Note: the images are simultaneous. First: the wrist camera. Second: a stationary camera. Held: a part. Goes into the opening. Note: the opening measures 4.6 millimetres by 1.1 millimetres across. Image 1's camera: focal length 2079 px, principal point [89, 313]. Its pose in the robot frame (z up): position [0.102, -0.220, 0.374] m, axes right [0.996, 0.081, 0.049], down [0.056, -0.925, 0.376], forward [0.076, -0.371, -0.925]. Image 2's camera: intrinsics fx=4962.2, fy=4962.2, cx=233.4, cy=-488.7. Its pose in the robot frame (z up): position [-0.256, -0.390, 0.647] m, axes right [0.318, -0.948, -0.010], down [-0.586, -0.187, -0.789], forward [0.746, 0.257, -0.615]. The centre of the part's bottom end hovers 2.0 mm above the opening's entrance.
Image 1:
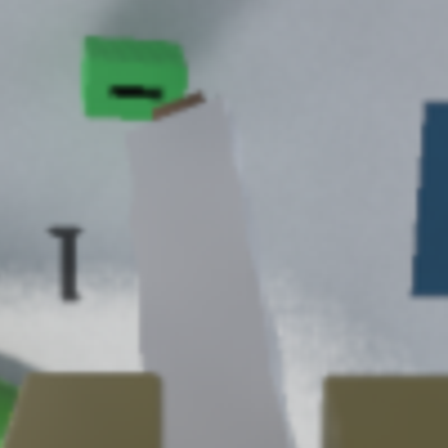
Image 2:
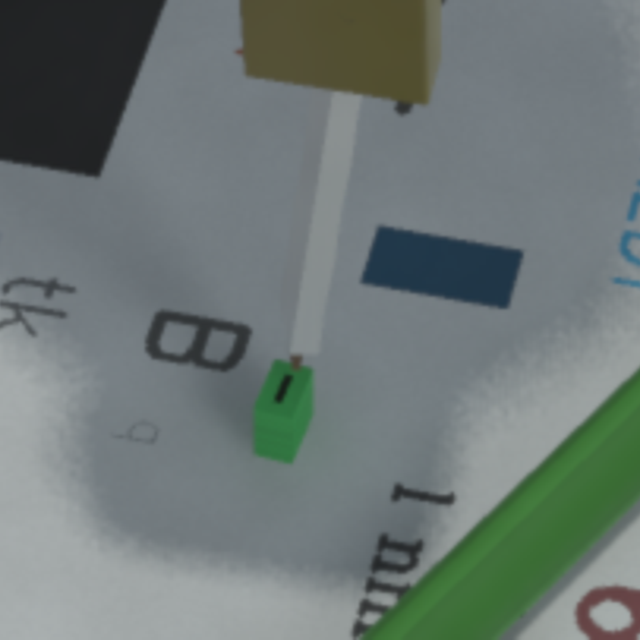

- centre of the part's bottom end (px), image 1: [178, 103]
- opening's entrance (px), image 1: [136, 92]
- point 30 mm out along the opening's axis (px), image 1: [166, 213]
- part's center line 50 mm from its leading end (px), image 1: [220, 431]
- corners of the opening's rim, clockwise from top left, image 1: [109, 83], [164, 87], [163, 100], [108, 96]
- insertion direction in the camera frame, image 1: [-0.05, -0.38, 0.93]
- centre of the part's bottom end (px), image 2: [293, 356]
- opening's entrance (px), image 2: [283, 388]
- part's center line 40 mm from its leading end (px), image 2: [330, 130]
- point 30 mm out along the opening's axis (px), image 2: [282, 208]
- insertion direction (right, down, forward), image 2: [0.01, 0.79, 0.61]
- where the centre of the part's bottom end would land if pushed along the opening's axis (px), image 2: [293, 368]
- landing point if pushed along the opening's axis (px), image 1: [176, 96]
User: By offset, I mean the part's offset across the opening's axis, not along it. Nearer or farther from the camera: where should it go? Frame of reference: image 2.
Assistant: nearer
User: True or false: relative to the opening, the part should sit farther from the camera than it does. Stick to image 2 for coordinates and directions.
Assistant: False
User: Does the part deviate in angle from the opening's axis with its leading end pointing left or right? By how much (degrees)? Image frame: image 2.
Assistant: left, 6 degrees
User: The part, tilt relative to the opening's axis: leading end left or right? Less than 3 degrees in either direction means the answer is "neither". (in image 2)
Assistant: left
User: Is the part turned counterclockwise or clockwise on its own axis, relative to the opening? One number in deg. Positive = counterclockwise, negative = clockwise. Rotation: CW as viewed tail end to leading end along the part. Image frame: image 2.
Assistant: 27
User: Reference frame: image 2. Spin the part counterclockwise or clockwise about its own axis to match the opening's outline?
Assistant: clockwise
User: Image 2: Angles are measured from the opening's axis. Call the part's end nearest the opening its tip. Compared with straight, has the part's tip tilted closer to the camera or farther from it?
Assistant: Farther from the camera.
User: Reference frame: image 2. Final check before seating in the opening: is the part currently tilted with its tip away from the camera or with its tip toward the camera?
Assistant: It is tilted with its tip 4° away from the camera.
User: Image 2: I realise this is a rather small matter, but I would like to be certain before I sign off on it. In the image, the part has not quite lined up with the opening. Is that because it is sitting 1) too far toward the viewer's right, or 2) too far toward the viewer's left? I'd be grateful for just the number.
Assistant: 1
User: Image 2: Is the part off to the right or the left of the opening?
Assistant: It's off to the right.
